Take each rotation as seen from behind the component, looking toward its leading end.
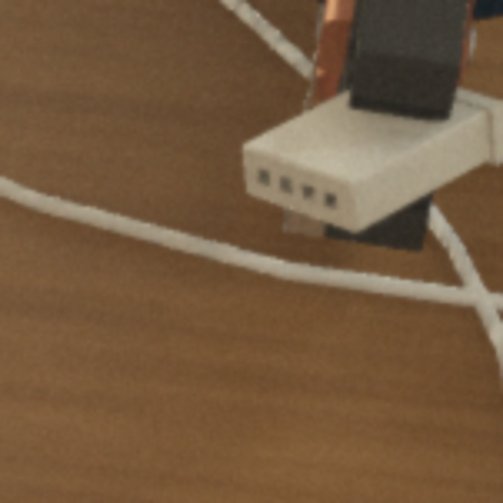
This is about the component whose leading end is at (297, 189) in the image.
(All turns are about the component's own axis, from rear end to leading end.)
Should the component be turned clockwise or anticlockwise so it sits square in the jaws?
Anticlockwise
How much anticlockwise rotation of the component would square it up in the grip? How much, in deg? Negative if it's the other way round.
18
